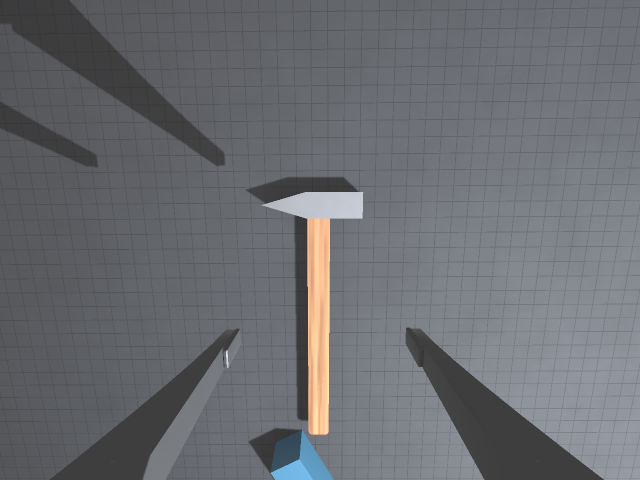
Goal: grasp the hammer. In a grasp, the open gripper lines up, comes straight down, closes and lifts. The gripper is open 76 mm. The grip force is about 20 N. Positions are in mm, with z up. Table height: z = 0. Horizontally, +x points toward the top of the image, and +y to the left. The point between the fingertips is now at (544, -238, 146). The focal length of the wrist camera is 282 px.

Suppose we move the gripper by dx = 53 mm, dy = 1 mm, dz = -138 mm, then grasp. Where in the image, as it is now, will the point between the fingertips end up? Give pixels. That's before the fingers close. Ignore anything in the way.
(321, 206)

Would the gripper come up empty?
Yes
